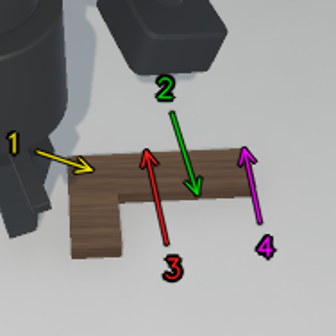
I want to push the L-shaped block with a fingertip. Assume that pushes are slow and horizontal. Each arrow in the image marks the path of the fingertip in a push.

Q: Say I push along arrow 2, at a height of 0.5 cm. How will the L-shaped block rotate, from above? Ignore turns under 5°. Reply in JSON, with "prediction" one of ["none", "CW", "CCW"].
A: {"prediction": "CW"}
